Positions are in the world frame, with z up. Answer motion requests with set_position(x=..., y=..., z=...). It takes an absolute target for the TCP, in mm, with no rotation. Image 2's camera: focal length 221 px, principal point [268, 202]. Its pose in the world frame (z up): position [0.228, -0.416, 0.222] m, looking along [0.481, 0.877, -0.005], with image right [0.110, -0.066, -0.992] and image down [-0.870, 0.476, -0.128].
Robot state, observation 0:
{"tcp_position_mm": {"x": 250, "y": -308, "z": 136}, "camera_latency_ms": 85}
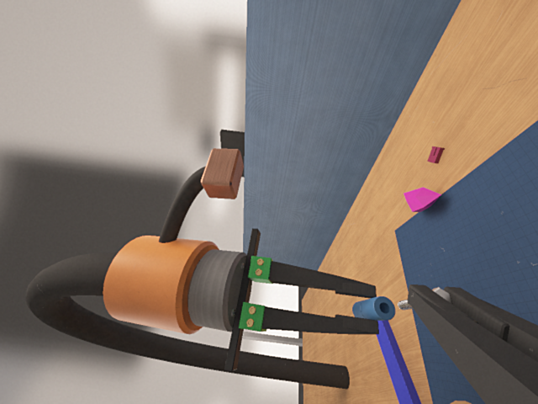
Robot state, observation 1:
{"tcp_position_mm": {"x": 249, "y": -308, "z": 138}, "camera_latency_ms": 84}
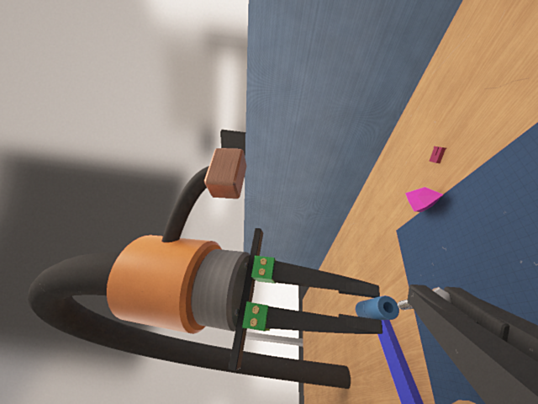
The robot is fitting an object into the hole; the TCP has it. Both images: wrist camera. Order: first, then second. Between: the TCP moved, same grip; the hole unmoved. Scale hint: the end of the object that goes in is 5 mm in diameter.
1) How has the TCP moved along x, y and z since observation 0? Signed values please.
{"x": -1, "y": 0, "z": 2}
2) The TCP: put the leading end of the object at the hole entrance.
set_position(x=249, y=-292, z=137)
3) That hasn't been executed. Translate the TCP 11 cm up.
set_position(x=249, y=-308, z=248)
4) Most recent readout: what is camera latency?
84 ms
